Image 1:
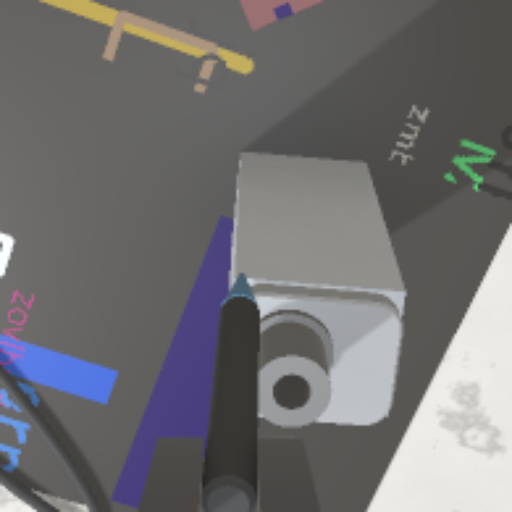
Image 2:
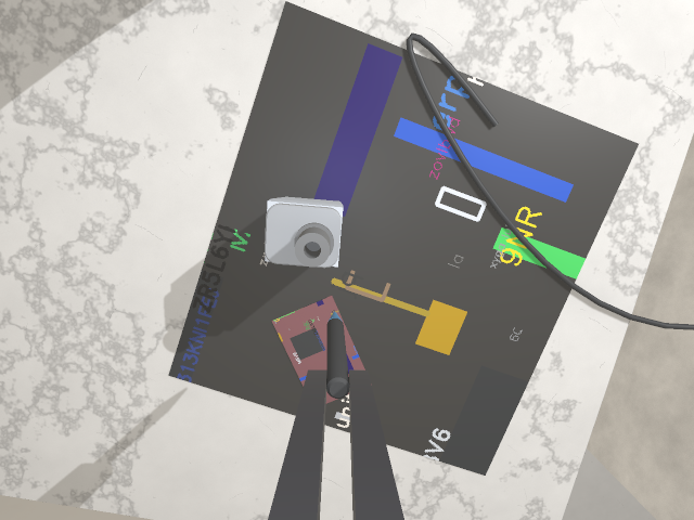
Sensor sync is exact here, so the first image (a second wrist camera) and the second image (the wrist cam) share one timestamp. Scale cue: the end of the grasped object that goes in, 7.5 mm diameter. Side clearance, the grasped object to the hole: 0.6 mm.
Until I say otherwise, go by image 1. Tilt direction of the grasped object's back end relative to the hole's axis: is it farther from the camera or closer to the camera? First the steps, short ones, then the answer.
If it were straight, the grasped object would be seen about 22° from end-on
It's seen about 24° from end-on
Its back end leans 24 - 22 = 2° farther from the camera, so its leading end points closer to the camera
=> farther
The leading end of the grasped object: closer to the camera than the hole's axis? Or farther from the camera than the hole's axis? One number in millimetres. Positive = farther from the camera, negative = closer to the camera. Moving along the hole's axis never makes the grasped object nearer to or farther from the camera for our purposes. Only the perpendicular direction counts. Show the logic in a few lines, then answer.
Image 1: leading end at (242, 275), hole at (291, 392)
Image 2: leading end at (334, 313), hole at (312, 250)
Let g be the gap along the axis, d the offset away from image 1's camera, and s the offset to the right in image 1
s ≈ -9.7 mm
In image 1 it looks -24.2 mm out along the axis: 0.48 g + 0.87 d + 0.04 s = -24.2
In image 2 it looks 28.0 mm out along the axis: 0.22 g - 0.93 d + 0.29 s = 28.0
Solving: g = 7.3 mm, d = -31.4 mm
=> -31.4
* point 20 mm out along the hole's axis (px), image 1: (295, 440)
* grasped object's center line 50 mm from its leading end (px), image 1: (234, 404)
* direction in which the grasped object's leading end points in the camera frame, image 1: [0.02, -0.31, 0.95]
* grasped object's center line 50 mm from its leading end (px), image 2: (336, 356)
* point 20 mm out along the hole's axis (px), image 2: (309, 259)
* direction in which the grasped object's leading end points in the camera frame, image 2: [-0.04, -0.21, 0.98]
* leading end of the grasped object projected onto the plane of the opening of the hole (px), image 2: (334, 307)
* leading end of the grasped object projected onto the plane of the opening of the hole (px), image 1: (242, 262)
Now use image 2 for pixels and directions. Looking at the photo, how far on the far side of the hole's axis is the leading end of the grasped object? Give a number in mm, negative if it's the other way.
29.6
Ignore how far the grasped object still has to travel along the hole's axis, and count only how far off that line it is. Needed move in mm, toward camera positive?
29.6 mm
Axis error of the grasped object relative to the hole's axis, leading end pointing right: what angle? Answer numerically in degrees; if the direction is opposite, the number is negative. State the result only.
-1
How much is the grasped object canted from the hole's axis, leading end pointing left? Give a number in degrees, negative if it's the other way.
1
